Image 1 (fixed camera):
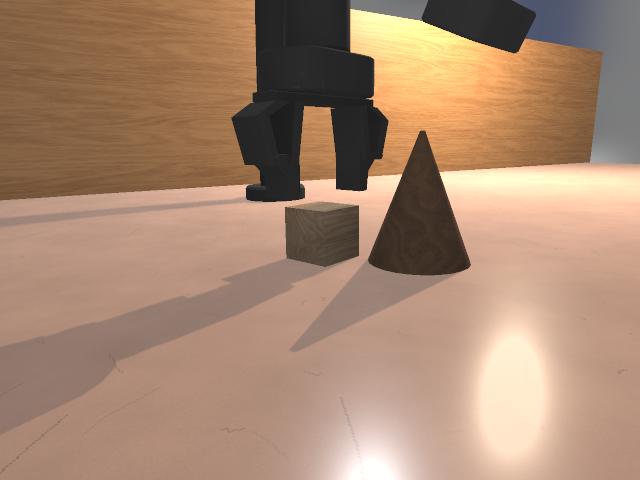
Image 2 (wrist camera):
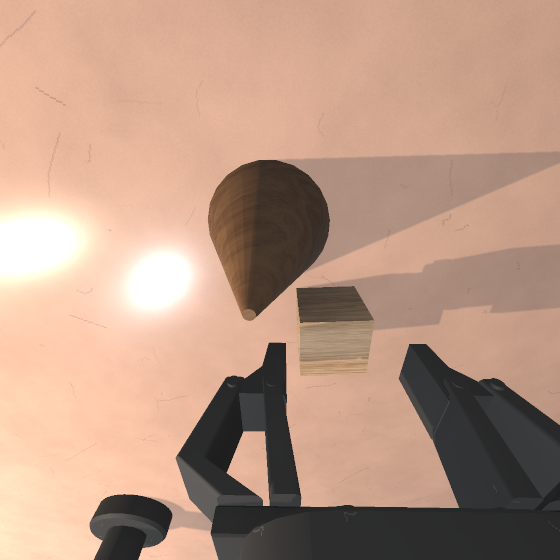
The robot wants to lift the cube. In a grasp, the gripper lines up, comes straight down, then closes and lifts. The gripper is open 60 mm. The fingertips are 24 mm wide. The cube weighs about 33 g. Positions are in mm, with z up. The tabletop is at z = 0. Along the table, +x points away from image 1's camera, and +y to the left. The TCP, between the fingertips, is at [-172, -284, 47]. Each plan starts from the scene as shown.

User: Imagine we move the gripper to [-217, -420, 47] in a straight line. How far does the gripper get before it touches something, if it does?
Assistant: About 31 mm

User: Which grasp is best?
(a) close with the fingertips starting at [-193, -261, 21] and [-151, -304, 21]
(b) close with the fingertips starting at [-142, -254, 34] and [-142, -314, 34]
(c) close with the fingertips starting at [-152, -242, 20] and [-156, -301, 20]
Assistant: (a)

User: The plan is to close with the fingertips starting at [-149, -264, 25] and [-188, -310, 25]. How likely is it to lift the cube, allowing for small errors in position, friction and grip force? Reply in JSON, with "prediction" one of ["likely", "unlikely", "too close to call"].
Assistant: {"prediction": "likely"}

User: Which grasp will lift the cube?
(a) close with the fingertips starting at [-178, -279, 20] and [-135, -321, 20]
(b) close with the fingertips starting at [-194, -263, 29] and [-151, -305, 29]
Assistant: (b)

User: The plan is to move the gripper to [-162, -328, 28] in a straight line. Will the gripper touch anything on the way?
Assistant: Yes

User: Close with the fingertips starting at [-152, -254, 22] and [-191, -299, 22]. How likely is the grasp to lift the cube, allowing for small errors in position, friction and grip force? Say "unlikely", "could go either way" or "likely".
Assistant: likely

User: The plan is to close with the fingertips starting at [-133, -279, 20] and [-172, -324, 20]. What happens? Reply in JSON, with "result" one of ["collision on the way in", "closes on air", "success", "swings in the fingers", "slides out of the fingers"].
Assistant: {"result": "collision on the way in"}

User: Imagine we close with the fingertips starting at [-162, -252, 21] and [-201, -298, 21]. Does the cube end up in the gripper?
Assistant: Yes

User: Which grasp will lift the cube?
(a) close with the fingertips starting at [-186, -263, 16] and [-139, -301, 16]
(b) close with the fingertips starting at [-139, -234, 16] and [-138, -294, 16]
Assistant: (a)

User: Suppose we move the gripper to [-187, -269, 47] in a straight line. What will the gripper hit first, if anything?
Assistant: Nothing
